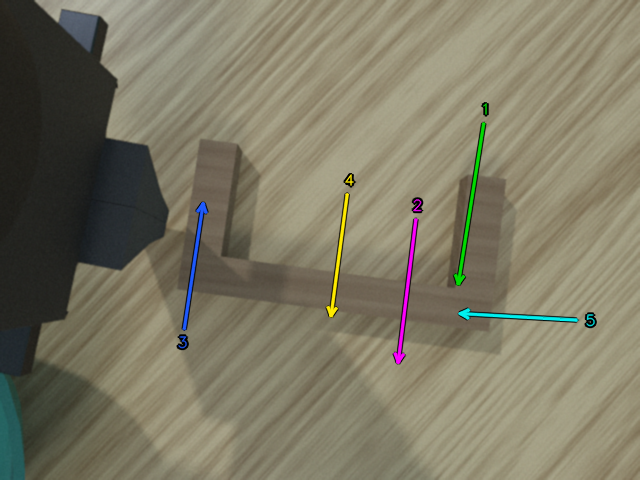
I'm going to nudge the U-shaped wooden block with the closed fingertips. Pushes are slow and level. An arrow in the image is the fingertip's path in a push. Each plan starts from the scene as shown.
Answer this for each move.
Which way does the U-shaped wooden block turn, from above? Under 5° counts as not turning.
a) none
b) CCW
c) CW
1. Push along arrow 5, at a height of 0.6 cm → a
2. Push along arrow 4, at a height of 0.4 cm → a
